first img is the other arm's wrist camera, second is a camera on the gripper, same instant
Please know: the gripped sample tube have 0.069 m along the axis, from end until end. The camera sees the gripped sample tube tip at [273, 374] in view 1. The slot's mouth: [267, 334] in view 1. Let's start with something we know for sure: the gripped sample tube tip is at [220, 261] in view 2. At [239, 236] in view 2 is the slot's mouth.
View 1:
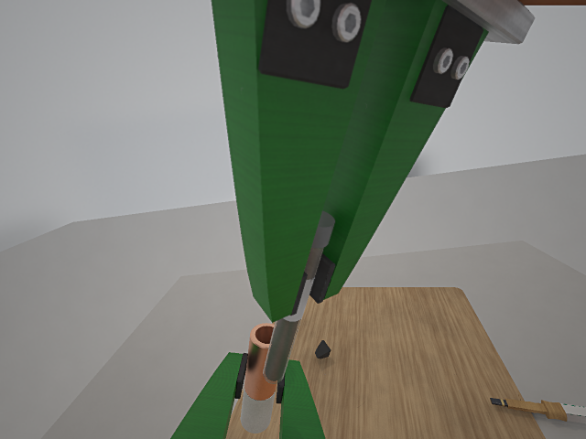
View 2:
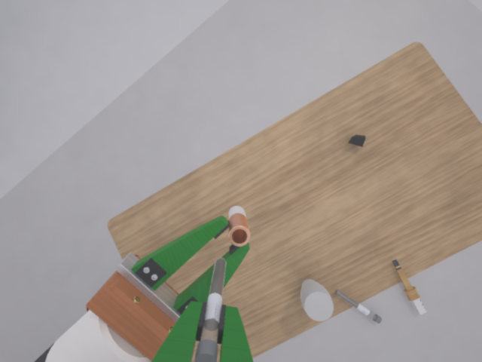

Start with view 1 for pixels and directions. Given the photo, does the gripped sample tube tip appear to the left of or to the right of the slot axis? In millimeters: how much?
Right, 4.7 mm
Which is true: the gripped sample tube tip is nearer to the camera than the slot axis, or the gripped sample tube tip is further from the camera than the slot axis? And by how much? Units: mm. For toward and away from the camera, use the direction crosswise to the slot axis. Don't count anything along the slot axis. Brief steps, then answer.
View 1: leading end at [273, 374], slot at [267, 334]
View 2: leading end at [220, 261], slot at [239, 236]
Let g be the gap along the axis, d the offset away from view 1's camera, and s the offset to the right in view 1
s ≈ 4.7 mm
In view 1 it looks -13.5 mm out along the axis: 0.73 g + 0.68 d - 0.02 s = -13.5
In view 2 it looks 15.8 mm out along the axis: 0.38 g - 0.52 d + 0.76 s = 15.8
Solving: g = 2.1 mm, d = -22.0 mm
Final answer: Nearer, 22.0 mm
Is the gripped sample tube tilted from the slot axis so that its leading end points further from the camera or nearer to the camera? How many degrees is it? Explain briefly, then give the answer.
If it were straight, the gripped sample tube would be seen about 41° from end-on
It's seen about 33° from end-on
Its tail end leans 41 - 33 = 8° nearer to the camera, so its leading end points further from the camera
Final answer: Further, 8°
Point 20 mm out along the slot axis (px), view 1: [272, 297]
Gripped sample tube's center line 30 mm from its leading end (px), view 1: [288, 319]
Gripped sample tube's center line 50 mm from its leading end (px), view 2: [211, 323]
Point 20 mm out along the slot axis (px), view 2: [241, 248]
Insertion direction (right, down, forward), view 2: [-0.05, -0.16, 0.99]
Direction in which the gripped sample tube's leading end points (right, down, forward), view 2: [0.01, -0.30, 0.95]
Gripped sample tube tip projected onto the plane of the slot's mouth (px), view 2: [220, 260]
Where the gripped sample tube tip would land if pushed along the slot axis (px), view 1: [272, 378]
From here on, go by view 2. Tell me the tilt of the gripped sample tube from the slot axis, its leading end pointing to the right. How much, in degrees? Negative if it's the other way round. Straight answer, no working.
4
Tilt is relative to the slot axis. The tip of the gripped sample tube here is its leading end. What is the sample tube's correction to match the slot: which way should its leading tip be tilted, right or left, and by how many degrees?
Left, 4 degrees
